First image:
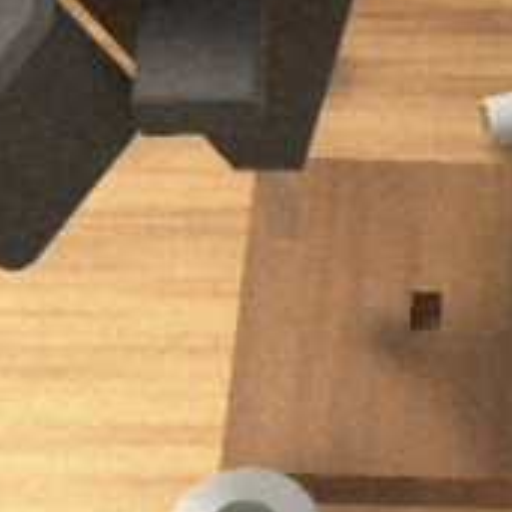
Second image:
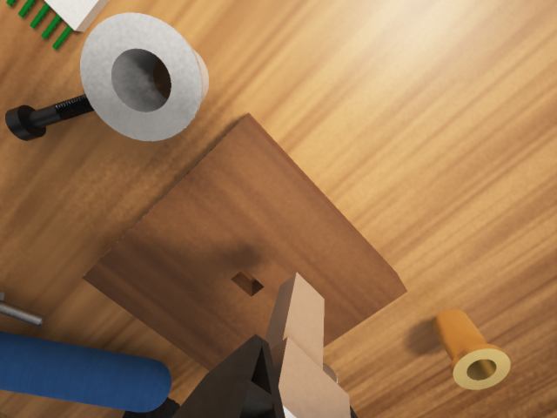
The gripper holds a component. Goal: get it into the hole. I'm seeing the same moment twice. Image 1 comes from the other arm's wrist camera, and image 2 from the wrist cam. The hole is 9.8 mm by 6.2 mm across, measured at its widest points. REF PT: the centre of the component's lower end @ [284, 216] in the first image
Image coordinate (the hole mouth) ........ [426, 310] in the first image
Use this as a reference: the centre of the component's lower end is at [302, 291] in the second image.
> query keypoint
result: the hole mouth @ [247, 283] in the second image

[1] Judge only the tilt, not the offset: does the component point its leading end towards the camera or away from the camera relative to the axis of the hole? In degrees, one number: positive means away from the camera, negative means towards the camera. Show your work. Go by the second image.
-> Leading end at [302, 291]
30 mm back along its center line: [286, 396]
If it were straight, that would be at [315, 417]
The difference has a component of 16.9 px towards the camera
At about 4.76 px/mm, that's 16.9 / 4.76 = 3.6 mm
Its rear end leans asin(3.6 / 30) = 7° that way, so its leading end points away from the camera
So: +7
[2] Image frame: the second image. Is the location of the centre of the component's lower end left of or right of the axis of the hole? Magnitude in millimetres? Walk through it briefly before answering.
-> Leading end at [302, 291], hole at [247, 283]
Gap along the axis ≈ 30.0 mm
Pushed straight in, it lands at [295, 232]
Its miss has a component of 46.1 px right
Scale that way ≈ 3.08 px/mm
Offset = 46.1 / 3.08 = 15.0 mm
So: Right, 15.0 mm
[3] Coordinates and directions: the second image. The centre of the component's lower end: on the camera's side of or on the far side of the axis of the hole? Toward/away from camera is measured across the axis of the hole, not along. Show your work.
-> The second image: leading end at [302, 291], hole at [247, 283]
The first image: leading end at [284, 216], hole at [426, 310]
Let g be the gap along the axis, d the offset away from the second image's camera, and s the offset to the right in the second image
s ≈ 15.0 mm
In the second image it looks 0.3 mm out along the axis: 0.58 g + 0.81 d - 0.09 s = 0.3
In the first image it looks -24.7 mm across the axis (right is positive): 0.76 d - 0.65 s = -24.7
Solving: g = 30.3 mm, d = -19.7 mm
So: Camera's side
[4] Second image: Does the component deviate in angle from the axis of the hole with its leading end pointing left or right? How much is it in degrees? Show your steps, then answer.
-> Leading end at [302, 291]
30 mm back along its center line: [286, 396]
If it were straight, that would be at [315, 417]
The difference has a component of 30.8 px left
At about 6.85 px/mm, that's 30.8 / 6.85 = 4.5 mm
Its rear end leans asin(4.5 / 30) = 9° that way, so its leading end points right
So: Right, 9°
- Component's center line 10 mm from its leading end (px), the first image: [278, 185]
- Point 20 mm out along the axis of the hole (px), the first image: [423, 243]
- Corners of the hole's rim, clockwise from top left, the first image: [411, 290], [442, 291], [440, 331], [409, 330]
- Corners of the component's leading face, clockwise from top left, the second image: [283, 285], [296, 273], [321, 297], [307, 308]
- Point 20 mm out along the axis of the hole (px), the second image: [241, 325]
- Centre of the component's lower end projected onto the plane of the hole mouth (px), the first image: [302, 320]
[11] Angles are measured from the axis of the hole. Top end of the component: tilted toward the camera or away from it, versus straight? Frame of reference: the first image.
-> Toward
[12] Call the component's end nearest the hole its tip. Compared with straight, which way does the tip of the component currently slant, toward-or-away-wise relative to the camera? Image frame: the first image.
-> Away from the camera
